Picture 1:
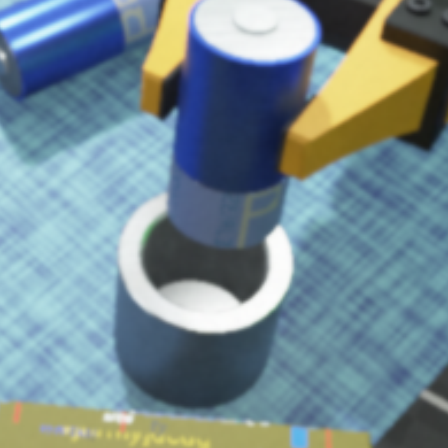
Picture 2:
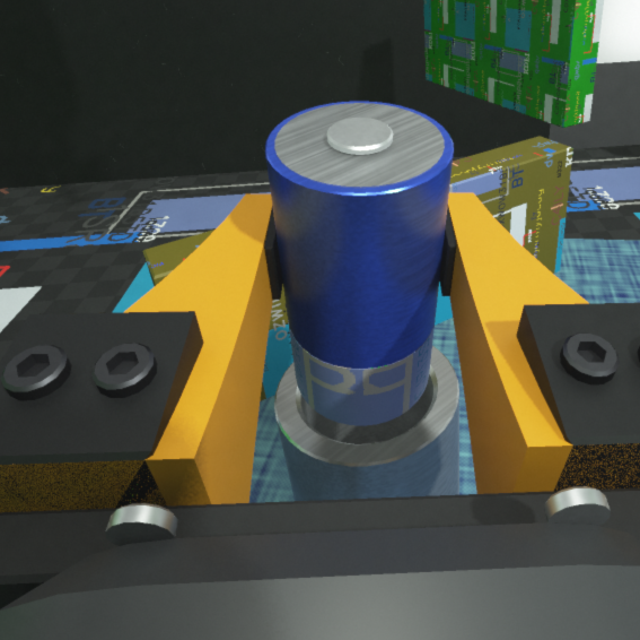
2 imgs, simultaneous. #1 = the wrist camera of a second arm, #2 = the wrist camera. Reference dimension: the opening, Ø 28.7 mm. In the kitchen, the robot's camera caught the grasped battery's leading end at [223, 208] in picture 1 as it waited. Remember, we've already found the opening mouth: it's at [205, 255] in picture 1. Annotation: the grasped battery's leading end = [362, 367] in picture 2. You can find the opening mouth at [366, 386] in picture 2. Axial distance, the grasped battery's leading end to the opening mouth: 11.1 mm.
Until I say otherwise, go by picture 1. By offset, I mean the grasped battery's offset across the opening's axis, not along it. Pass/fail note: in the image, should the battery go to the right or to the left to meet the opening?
To the left
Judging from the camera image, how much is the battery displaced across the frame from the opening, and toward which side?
2.2 mm toward the right
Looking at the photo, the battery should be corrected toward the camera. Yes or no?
Yes
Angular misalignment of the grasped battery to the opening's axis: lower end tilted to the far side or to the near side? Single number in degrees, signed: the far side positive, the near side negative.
-11
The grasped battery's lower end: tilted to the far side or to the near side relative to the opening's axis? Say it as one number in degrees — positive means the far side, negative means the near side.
-11
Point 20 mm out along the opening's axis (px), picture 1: [214, 203]
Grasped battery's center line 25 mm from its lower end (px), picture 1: [238, 121]
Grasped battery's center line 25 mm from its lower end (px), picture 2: [361, 273]
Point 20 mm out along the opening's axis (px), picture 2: [358, 311]
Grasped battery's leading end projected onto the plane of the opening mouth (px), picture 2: [367, 408]
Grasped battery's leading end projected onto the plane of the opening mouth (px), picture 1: [218, 236]
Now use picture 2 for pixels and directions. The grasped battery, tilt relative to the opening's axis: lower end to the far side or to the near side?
Far side
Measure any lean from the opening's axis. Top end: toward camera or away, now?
toward
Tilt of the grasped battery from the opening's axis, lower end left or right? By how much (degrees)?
4° left
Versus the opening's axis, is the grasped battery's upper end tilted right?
Yes
